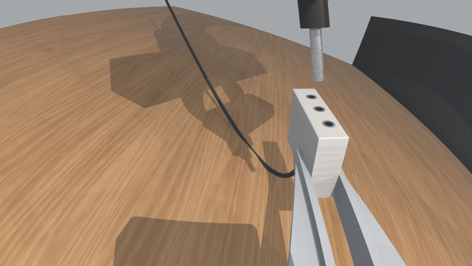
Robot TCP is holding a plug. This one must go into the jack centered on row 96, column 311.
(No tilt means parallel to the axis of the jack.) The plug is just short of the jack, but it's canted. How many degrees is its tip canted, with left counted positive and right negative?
-8.5°
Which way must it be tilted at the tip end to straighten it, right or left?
left
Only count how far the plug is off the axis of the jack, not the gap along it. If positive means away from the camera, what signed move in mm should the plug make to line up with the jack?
+54.3 mm
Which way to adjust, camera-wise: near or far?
Far.
